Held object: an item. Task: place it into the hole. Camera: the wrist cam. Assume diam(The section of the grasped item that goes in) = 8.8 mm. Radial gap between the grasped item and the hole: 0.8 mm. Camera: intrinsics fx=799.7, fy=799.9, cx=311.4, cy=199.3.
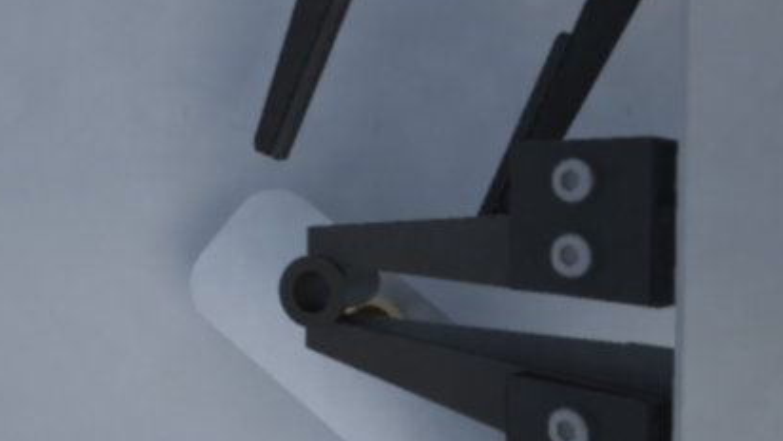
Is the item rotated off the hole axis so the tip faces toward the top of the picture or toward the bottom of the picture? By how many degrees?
7 degrees up
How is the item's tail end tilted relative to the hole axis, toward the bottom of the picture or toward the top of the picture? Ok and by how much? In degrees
7 degrees down
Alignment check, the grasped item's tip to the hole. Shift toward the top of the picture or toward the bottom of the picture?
down
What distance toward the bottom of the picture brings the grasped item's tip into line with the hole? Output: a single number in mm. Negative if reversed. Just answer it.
9.5
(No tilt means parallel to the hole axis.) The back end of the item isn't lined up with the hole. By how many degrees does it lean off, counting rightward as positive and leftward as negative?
-18°
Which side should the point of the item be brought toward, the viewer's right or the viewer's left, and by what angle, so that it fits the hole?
The viewer's left, 18°
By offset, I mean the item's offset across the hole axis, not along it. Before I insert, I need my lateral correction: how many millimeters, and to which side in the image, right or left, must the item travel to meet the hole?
1.2 mm, right
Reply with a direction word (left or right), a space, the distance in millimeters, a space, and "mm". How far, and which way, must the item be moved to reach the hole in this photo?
right 1.2 mm
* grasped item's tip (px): (357,280)
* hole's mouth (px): (368,330)
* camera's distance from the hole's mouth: 16.6 cm
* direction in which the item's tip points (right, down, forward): [0.41, 0.00, 0.91]
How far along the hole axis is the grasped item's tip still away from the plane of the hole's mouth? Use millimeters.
Unclear from nearly end-on: roughly 7 to 24 mm. A side view would settle it.
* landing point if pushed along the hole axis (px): (362,283)
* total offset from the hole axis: 9.6 mm
